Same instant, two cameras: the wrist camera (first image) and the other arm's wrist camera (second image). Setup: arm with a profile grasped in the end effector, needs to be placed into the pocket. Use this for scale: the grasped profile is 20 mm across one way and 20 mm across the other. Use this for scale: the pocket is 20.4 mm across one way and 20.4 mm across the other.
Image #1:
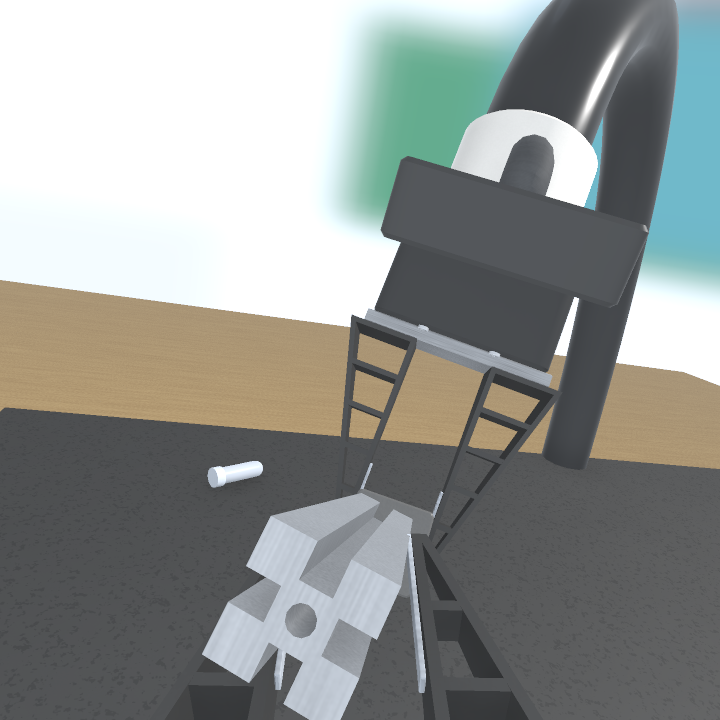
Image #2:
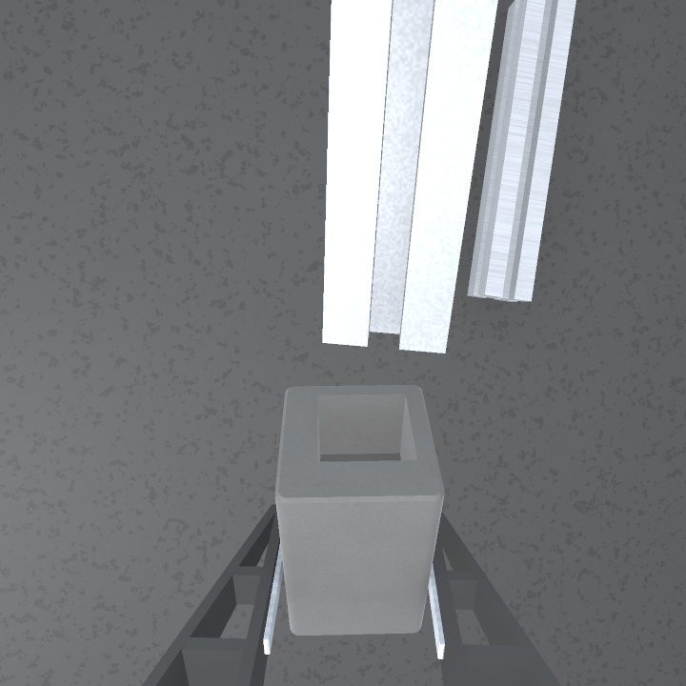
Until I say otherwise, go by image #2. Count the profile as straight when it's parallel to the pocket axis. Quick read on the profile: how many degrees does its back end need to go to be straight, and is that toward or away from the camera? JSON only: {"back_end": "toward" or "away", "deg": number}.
{"back_end": "toward", "deg": 8}

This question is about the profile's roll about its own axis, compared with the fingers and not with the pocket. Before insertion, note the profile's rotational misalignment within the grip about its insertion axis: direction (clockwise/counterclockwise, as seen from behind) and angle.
Clockwise, 25°

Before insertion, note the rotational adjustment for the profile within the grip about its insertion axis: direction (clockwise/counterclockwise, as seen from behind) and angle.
Counterclockwise, 25°

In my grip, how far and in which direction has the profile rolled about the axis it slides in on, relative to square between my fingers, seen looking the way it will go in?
25° clockwise

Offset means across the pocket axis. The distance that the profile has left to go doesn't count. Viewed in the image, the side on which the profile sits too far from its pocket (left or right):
Right

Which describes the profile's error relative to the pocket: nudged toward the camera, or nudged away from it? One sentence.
It's nudged toward the camera.

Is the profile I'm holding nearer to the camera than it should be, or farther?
It's nearer than it should be.

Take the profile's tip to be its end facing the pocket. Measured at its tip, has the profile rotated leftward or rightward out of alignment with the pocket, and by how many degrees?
Leftward, 2°

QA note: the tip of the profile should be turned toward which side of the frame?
Right

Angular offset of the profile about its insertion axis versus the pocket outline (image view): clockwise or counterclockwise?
clockwise

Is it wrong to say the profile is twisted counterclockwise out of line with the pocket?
Yes

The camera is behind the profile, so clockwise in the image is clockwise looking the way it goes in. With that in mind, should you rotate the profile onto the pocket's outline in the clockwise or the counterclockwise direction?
Rotate it in the counterclockwise direction.
